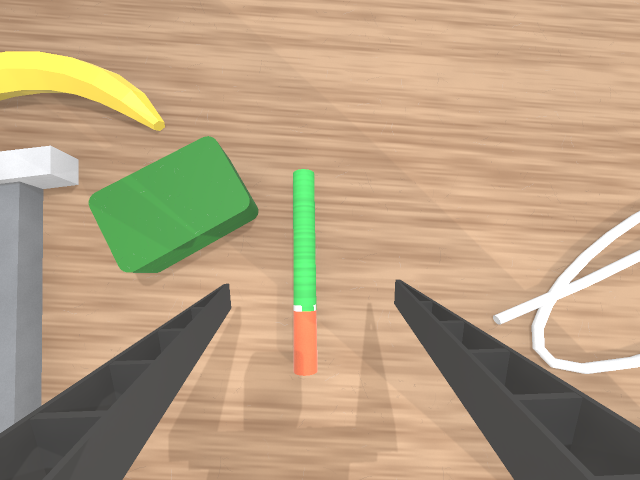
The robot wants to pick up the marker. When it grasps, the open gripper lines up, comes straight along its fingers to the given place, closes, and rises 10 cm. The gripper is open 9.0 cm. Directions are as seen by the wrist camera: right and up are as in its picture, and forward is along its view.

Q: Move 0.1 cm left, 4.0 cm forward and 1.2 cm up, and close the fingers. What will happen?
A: It's held firmly, and lifts cleanly.
